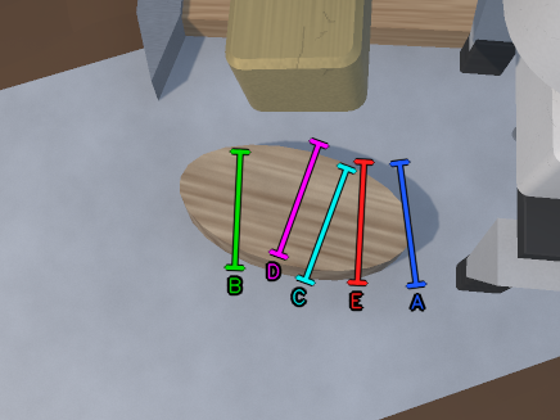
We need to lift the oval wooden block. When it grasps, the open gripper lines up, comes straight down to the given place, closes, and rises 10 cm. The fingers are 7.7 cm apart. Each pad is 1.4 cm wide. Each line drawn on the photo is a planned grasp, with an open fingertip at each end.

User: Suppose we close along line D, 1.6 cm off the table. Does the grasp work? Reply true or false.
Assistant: false
